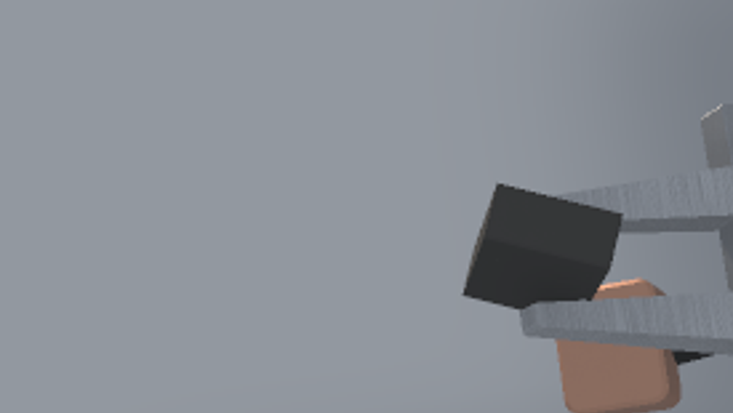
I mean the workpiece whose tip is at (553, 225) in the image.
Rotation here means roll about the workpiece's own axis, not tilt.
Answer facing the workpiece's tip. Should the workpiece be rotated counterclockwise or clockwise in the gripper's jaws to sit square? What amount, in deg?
21 deg counterclockwise
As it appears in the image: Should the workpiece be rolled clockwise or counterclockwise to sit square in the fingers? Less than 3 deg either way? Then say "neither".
counterclockwise
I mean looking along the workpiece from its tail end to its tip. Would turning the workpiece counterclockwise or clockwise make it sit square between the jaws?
clockwise
